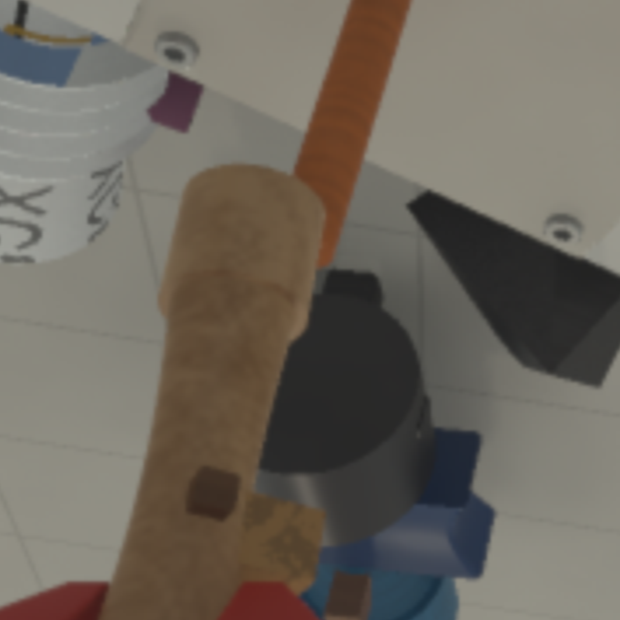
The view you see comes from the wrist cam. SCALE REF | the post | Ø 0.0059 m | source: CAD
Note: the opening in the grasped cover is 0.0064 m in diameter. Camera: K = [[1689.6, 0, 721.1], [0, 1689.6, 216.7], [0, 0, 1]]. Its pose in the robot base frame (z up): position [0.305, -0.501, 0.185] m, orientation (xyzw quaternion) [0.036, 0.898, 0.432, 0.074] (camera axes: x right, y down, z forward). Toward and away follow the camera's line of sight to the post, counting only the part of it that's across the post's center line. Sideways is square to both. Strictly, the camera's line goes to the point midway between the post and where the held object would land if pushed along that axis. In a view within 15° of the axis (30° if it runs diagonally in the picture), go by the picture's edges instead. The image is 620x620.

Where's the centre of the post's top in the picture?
[301, 249]
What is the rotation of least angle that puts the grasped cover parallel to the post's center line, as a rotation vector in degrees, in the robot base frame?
[3, 6, 0]
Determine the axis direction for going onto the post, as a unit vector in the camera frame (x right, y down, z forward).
[0.10, -0.78, 0.62]
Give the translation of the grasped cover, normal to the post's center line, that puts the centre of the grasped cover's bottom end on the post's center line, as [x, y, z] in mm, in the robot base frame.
[-1.6, 7.5, 0.0]
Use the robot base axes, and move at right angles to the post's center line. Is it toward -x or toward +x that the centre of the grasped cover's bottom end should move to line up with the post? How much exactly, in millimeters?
1.6 mm -x
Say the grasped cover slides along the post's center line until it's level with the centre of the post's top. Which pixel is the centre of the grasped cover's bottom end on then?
[257, 197]
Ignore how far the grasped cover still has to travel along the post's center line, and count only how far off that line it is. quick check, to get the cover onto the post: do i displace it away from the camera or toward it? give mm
away from the camera, 5.7 mm
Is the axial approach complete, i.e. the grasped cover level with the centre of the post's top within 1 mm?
yes
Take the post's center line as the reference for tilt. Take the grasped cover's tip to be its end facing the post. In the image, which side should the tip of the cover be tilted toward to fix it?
Right
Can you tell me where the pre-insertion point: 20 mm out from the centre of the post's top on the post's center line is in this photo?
[241, 437]
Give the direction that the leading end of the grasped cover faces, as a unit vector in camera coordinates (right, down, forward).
[0.00, -0.80, 0.59]
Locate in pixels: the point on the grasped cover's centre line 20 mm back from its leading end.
[214, 401]
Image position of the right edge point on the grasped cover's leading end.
[324, 220]
